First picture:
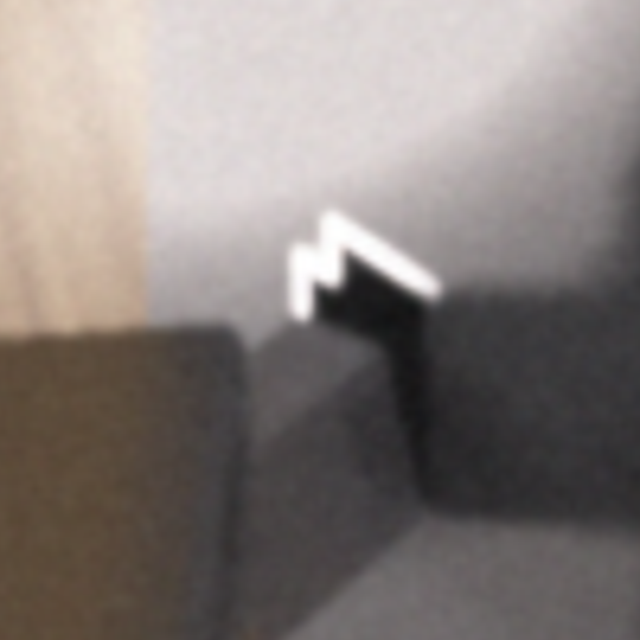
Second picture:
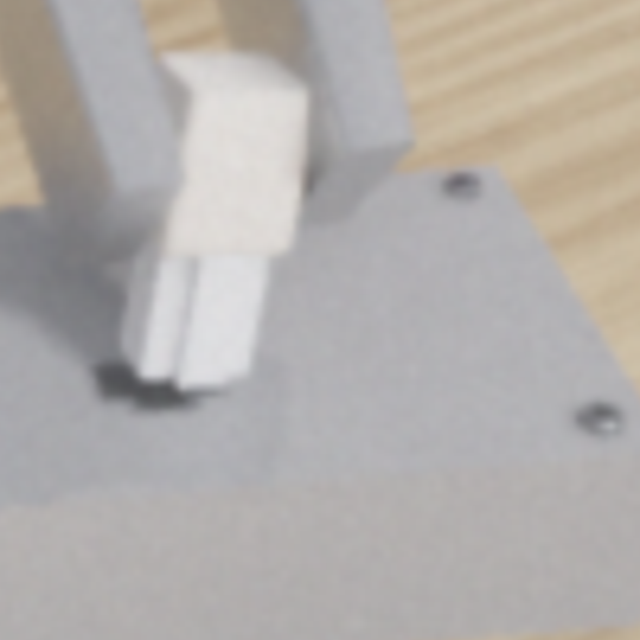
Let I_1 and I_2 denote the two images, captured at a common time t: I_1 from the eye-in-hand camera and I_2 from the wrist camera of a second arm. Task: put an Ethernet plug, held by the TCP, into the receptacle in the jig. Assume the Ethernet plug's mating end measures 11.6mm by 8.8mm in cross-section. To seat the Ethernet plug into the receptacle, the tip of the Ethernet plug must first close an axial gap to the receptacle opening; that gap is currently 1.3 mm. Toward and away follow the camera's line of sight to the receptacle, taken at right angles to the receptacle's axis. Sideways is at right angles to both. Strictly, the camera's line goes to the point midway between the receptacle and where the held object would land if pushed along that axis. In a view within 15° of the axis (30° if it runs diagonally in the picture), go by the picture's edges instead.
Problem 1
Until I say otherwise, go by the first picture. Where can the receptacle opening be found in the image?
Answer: (376, 356)

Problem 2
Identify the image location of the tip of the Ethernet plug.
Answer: (363, 414)

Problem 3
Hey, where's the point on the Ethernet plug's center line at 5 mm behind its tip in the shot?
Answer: (302, 465)

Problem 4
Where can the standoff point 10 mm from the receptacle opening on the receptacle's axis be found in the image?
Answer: (239, 426)

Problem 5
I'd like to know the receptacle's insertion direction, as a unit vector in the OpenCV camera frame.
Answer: [0.75, -0.22, 0.62]

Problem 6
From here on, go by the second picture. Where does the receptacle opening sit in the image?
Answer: (154, 378)

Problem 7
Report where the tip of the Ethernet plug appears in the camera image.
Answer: (182, 362)

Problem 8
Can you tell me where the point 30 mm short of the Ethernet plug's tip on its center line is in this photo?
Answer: (230, 94)

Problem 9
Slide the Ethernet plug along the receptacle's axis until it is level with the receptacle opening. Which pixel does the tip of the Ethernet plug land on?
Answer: (182, 373)

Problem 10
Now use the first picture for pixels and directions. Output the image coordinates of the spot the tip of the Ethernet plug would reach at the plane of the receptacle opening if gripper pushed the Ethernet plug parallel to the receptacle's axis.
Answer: (380, 406)

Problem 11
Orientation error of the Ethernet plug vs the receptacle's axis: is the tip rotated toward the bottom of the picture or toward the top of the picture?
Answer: Up

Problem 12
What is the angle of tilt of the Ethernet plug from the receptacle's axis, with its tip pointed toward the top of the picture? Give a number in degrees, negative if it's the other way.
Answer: +10

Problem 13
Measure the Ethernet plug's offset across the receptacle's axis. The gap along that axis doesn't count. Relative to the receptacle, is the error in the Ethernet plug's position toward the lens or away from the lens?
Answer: Away from the lens

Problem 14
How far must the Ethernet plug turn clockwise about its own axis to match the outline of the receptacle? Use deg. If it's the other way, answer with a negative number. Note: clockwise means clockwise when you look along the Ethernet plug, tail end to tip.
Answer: +9
